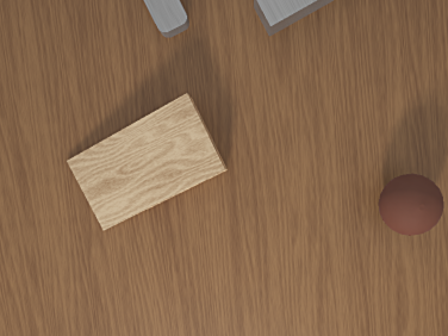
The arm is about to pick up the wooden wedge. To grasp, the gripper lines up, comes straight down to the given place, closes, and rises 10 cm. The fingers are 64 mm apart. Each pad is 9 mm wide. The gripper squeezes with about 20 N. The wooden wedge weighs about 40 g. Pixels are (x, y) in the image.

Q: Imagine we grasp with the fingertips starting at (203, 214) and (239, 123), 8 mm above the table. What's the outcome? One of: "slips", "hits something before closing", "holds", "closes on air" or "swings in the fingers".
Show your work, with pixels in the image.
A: Way in: clear.
The fingers overlap it by 18 mm from their tips.
They meet a corner or a slope.
That's too steep for friction to hold.
Answer: slips
